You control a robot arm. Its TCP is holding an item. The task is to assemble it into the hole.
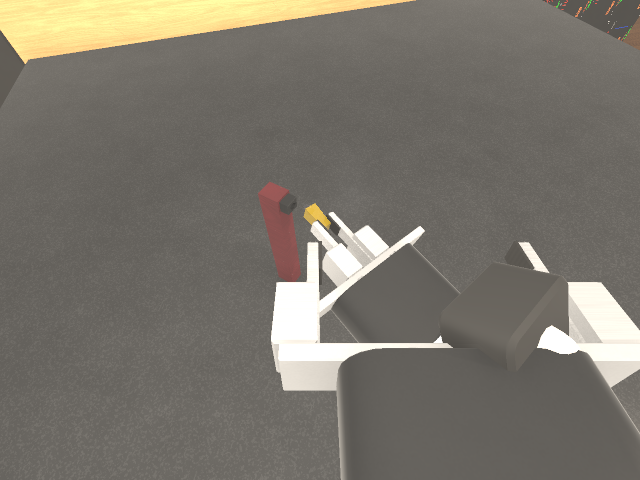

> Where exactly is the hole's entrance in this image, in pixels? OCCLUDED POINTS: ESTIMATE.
(292, 206)
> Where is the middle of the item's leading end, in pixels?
(305, 205)
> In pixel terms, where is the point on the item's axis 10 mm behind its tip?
(312, 214)
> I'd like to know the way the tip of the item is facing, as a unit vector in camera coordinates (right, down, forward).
[-0.63, -0.72, 0.30]
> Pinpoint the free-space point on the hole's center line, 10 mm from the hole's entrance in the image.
(302, 210)
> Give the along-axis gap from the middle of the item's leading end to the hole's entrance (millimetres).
7.8
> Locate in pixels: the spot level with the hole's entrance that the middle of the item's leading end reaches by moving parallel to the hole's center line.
(297, 202)
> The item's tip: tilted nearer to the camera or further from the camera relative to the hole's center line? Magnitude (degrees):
Unclear from this view: somewhere between 17° nearer and 10° further. A closer look or another angle would help.
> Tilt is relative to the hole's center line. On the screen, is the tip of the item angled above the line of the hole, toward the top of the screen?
Yes
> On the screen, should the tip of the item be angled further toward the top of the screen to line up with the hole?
No
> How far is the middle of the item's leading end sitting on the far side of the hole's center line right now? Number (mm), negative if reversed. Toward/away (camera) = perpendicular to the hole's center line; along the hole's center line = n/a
5.1
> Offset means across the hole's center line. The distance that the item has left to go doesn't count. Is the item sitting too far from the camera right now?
Yes
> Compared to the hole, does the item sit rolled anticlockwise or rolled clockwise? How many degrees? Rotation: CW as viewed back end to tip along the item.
Hard to tell from this view: somewhere between 16° clockwise and 47° anticlockwise. I'd look again from closer, or from another side.
